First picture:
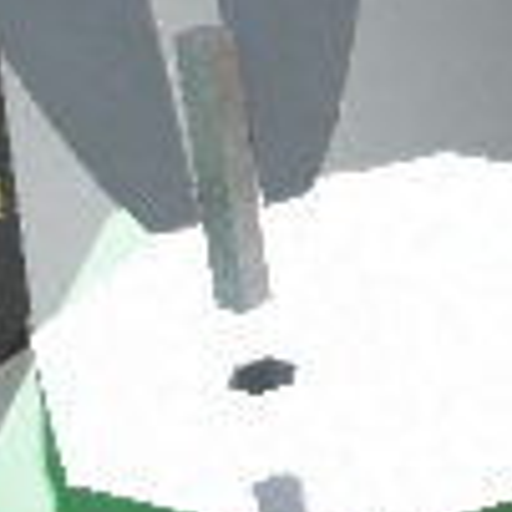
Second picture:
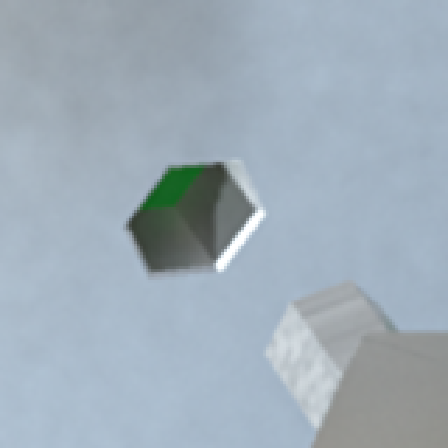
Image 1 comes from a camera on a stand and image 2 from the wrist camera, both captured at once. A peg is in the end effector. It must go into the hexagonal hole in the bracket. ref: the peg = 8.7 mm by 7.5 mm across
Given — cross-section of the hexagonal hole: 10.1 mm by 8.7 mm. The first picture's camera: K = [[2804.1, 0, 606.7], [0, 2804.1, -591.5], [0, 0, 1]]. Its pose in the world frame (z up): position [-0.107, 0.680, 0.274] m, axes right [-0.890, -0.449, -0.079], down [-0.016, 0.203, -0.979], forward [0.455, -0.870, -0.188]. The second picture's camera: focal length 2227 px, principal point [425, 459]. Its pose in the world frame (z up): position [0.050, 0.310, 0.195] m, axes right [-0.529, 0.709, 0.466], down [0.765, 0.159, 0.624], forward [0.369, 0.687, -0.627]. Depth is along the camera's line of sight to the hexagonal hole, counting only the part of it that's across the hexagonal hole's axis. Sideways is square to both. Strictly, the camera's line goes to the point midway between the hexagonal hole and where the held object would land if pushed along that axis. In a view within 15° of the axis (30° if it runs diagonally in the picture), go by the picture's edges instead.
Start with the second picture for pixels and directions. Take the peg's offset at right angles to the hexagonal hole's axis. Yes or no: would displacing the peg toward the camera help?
Yes
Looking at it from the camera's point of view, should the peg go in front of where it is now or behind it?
front
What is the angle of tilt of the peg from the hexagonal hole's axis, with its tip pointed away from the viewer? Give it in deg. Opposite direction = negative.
-2
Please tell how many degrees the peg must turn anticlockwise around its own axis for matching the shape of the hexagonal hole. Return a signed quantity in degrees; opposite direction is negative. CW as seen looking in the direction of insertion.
-17
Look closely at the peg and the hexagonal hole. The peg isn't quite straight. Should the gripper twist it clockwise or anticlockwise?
clockwise
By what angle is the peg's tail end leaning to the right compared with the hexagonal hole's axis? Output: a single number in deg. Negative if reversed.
-1
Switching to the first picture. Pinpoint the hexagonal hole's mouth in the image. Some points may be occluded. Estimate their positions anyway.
[262, 375]
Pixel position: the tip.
[243, 298]
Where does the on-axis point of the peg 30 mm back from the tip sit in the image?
[211, 85]
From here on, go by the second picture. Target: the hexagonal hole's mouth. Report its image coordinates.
[195, 220]
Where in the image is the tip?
[324, 331]
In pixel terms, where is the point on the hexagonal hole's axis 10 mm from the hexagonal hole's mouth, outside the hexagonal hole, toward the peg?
[255, 303]
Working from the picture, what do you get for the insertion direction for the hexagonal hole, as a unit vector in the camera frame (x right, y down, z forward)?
[-0.47, -0.62, 0.63]
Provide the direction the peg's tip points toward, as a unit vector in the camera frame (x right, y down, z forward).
[-0.46, -0.65, 0.60]
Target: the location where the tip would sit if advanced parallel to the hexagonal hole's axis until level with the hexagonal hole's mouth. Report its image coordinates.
[241, 220]
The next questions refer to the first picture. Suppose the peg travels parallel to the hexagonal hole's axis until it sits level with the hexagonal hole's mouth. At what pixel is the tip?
[253, 390]
